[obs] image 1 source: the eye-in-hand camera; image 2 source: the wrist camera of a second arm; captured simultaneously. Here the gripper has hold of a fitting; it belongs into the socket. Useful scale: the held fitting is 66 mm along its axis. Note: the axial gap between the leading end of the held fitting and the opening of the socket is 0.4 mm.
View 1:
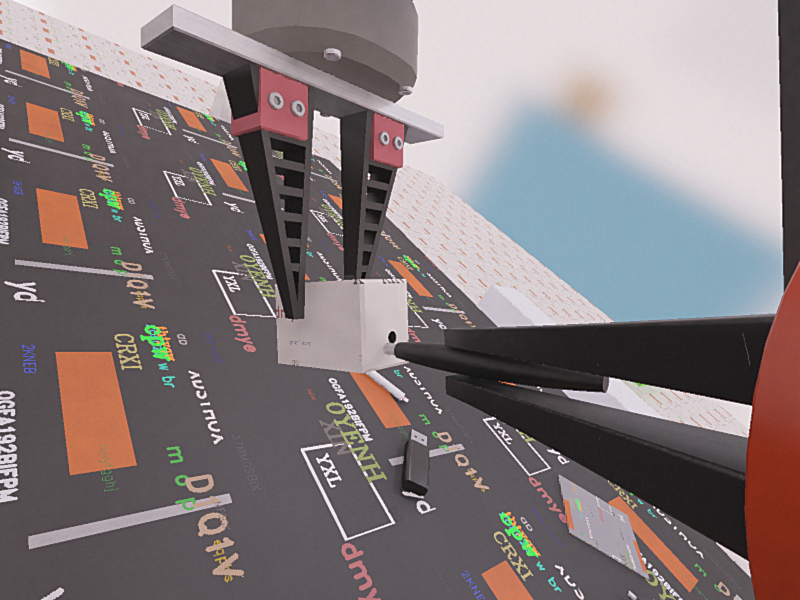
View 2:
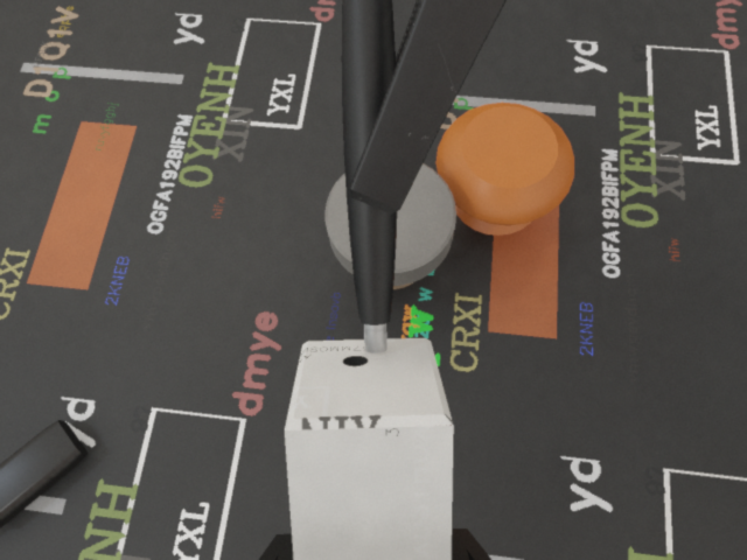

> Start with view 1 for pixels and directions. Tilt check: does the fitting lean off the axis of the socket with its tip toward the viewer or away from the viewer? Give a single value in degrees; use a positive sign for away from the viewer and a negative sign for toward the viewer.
-1
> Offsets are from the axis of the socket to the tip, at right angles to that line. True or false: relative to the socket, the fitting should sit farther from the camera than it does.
True
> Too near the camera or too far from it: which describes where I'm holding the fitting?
Too near the camera.
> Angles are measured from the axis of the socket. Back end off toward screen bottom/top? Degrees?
Toward screen bottom, 4°
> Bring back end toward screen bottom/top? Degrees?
Toward screen top, 4°
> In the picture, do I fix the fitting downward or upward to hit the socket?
Fix it upward in the picture.
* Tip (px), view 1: x=386, y=348
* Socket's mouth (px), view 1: x=392, y=337
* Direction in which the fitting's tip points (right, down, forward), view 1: [-0.77, -0.05, 0.63]
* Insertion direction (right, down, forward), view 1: [-0.77, 0.02, 0.63]
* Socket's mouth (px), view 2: x=355, y=361
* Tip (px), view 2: x=375, y=349
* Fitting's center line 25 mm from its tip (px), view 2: x=372, y=198
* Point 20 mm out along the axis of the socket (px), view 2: x=351, y=240
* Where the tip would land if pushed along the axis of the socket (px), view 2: x=375, y=352
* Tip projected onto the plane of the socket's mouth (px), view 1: x=385, y=348
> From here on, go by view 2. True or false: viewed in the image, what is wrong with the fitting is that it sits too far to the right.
True
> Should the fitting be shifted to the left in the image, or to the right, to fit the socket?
It should be shifted to the left.
